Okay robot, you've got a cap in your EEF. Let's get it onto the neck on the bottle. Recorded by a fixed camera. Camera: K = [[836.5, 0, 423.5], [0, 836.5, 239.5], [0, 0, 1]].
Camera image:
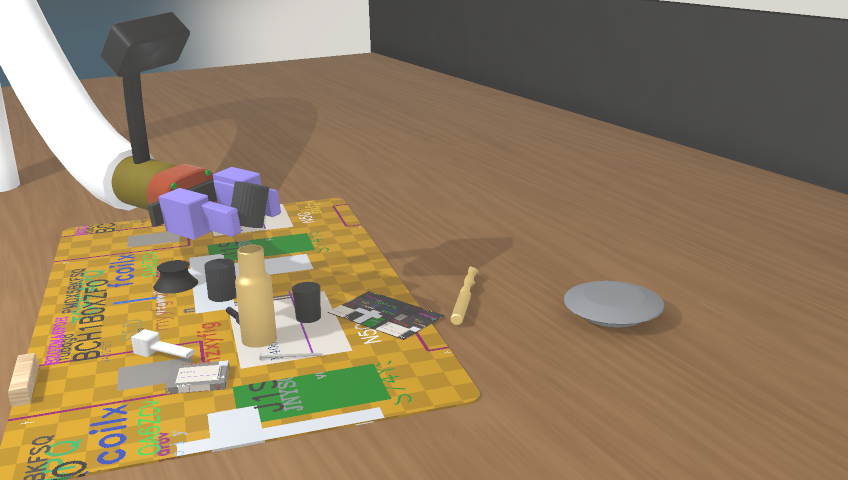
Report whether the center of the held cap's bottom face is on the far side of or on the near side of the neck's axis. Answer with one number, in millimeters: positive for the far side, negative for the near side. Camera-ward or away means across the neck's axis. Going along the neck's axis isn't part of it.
0.7

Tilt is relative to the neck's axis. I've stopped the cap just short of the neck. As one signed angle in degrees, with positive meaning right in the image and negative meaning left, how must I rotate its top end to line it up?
-15°

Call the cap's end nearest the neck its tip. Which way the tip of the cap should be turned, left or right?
It should be turned to the right.

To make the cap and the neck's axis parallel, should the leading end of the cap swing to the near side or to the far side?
far side

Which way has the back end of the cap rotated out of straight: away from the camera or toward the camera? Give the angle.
Away from the camera, 12°
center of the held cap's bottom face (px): (245, 224)
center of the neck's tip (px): (250, 249)
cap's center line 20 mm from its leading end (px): (249, 199)
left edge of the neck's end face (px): (237, 250)
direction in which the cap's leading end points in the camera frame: [-0.18, 0.98, 0.10]
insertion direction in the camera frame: [0.02, 0.93, 0.36]
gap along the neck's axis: 20.0 mm
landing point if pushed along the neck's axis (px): (248, 248)
